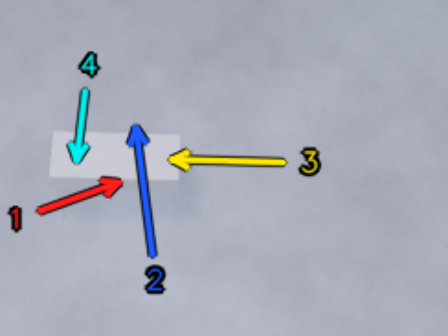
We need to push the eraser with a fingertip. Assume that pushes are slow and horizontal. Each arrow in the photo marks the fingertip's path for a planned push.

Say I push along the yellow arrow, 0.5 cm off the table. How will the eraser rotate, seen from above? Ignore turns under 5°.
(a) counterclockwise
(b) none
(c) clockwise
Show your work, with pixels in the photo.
The push goes from (283, 162) to (172, 159).
In the photo, it goes mostly left.
The center of mass is at (115, 161).
The push's line passes through the center of mass.
Pushing left, through the center of mass, slides it with almost no turn.
Answer: b
